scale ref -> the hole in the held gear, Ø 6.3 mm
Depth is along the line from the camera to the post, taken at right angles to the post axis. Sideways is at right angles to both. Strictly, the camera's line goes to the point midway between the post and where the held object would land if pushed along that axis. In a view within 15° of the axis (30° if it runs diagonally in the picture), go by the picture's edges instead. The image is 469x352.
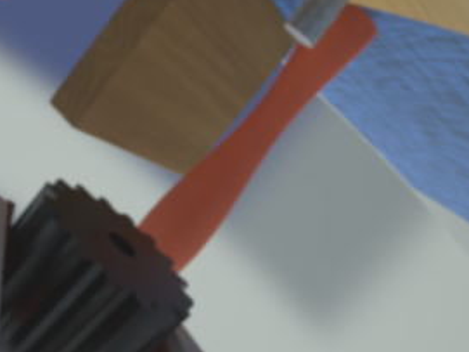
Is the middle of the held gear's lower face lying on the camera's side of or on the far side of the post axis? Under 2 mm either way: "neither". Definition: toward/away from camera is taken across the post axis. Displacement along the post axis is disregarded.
far side
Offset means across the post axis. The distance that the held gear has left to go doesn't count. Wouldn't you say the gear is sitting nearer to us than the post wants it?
No
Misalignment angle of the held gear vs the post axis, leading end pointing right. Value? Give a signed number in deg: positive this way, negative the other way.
1
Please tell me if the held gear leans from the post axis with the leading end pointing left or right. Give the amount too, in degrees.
right, 1°
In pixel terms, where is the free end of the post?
[298, 36]
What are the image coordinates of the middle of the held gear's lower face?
[122, 244]
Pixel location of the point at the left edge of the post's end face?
[284, 24]
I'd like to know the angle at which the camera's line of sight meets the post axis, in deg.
78°
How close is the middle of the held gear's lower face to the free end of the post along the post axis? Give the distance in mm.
45.3 mm
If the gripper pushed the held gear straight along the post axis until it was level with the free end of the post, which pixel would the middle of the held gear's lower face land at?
[292, 36]
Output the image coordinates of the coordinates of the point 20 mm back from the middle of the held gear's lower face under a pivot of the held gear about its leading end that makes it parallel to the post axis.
[56, 319]
